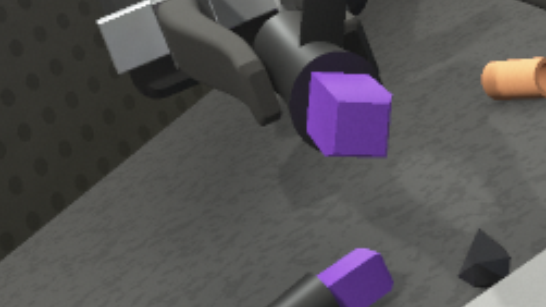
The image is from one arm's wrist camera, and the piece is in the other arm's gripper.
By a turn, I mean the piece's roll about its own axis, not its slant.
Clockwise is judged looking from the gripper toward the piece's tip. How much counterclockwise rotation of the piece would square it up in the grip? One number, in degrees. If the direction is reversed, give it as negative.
-26
